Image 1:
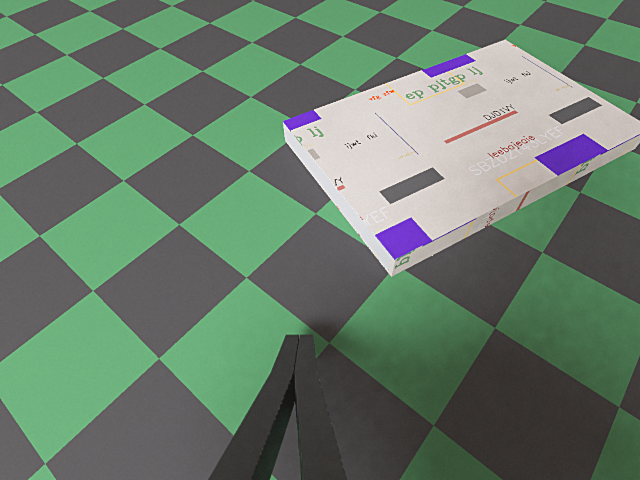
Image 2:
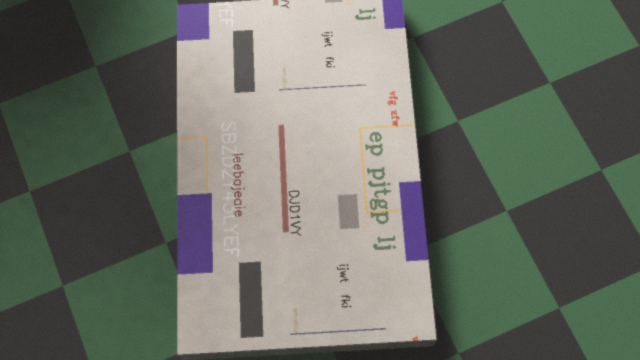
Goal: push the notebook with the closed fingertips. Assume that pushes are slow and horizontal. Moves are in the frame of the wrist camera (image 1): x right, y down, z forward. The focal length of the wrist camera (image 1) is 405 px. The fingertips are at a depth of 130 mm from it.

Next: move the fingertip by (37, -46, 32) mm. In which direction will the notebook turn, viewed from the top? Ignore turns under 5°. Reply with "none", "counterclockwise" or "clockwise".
none
